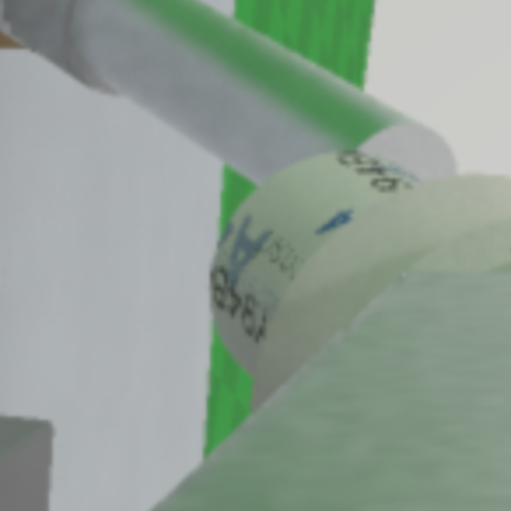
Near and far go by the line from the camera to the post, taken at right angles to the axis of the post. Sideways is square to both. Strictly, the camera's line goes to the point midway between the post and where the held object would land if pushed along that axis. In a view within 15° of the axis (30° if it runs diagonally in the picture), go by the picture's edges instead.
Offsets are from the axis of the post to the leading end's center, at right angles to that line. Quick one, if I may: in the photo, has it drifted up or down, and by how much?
Down, 10.0 mm
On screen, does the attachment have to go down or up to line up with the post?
Up
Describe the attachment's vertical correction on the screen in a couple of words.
Move it up
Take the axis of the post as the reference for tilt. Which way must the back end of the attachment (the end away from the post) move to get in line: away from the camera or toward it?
Away from the camera
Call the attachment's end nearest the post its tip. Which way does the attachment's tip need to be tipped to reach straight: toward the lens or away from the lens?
Toward the lens, by 5°.
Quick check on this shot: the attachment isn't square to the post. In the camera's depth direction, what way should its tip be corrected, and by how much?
Toward the camera, 5°
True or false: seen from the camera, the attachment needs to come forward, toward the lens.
False
